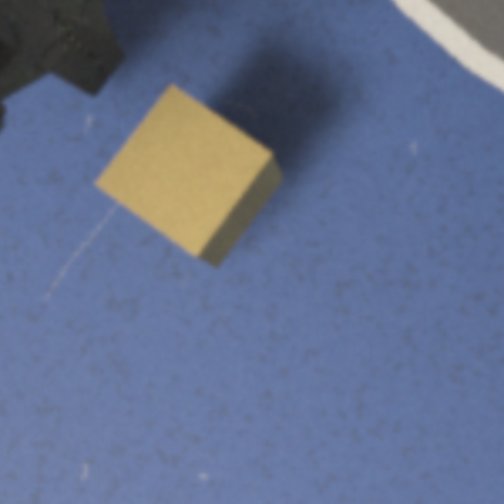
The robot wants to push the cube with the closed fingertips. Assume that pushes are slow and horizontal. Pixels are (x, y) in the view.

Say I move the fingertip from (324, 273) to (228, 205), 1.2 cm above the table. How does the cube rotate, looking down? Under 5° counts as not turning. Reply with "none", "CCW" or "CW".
none
